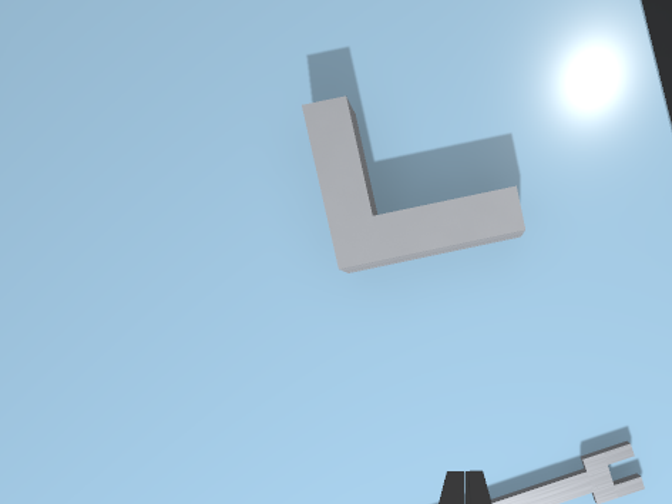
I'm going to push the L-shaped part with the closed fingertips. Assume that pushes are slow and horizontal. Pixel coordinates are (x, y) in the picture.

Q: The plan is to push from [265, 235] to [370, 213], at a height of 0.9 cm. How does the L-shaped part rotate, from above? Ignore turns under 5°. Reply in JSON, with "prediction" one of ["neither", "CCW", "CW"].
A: {"prediction": "neither"}
